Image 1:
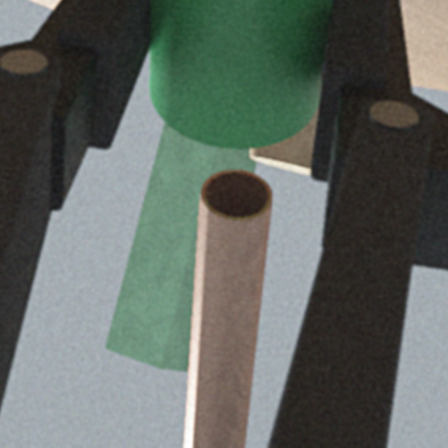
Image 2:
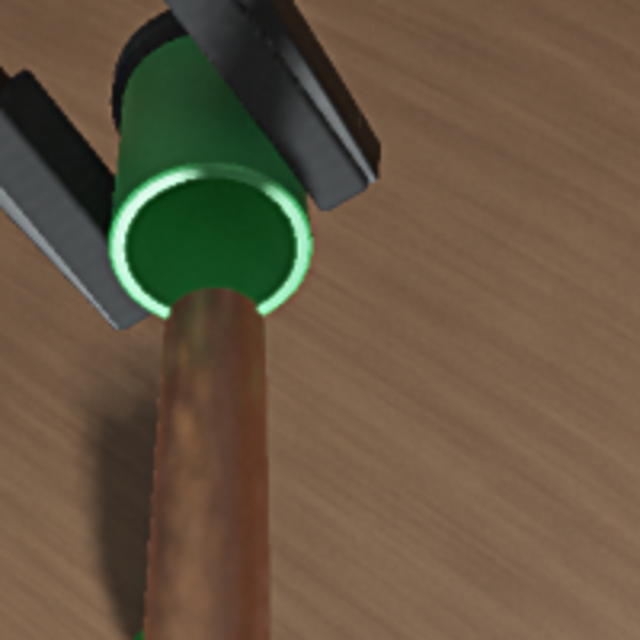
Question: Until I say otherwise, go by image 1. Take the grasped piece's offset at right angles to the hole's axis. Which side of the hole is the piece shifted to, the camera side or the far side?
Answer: The camera side, 1.8 mm.

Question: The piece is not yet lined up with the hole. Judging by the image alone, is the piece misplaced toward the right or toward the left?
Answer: Toward the right

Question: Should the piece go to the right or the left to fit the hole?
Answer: It should go to the left.

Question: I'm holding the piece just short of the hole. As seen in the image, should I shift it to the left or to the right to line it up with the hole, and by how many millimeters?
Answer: To the left, 1.5 mm

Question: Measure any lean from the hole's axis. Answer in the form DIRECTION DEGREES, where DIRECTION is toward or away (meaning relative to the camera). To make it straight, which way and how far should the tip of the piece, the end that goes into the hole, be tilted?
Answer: toward 2
